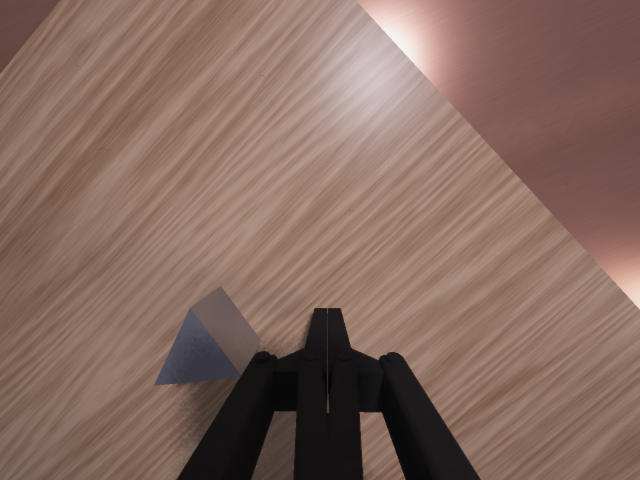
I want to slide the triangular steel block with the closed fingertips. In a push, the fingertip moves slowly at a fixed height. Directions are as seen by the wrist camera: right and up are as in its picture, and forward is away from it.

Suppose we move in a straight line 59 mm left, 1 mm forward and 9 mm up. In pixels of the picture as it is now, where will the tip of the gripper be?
(203, 302)

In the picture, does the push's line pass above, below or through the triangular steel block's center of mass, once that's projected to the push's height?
Above it

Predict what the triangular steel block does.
It slides, and turns counterclockwise by about 40° (seen from above).
